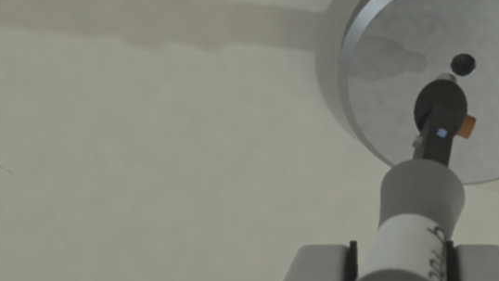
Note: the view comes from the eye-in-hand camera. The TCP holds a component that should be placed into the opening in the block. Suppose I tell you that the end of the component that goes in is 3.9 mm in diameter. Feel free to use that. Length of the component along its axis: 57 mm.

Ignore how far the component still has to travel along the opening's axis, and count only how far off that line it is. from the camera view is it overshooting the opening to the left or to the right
to the left
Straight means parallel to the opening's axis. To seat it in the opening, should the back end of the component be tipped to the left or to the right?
right
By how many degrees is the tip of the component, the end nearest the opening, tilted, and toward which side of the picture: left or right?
9° to the right
